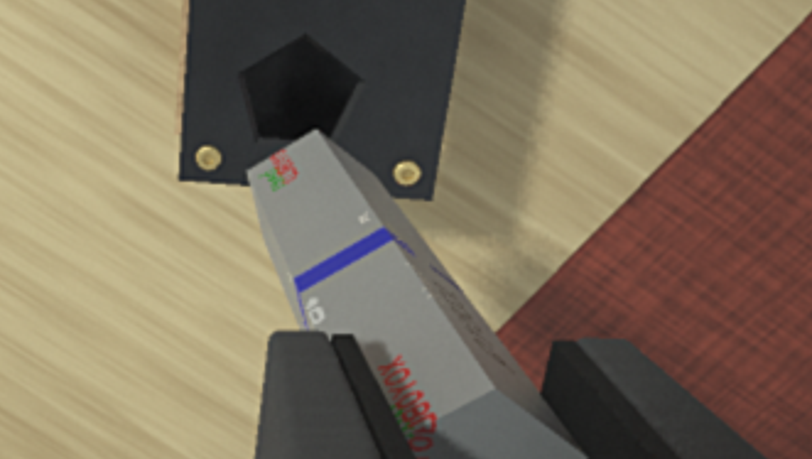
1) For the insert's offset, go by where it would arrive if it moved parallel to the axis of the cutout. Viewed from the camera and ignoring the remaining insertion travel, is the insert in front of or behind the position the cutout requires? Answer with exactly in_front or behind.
behind
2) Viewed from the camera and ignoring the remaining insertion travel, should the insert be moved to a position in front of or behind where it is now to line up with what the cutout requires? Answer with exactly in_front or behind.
in_front
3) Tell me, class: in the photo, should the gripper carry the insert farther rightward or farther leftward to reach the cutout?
It should carry it farther rightward.
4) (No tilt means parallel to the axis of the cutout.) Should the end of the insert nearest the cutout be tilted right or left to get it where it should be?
right
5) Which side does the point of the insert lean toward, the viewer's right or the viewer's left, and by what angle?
The viewer's left, 9.0°
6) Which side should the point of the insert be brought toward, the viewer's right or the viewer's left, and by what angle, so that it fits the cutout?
The viewer's right, 9.0°
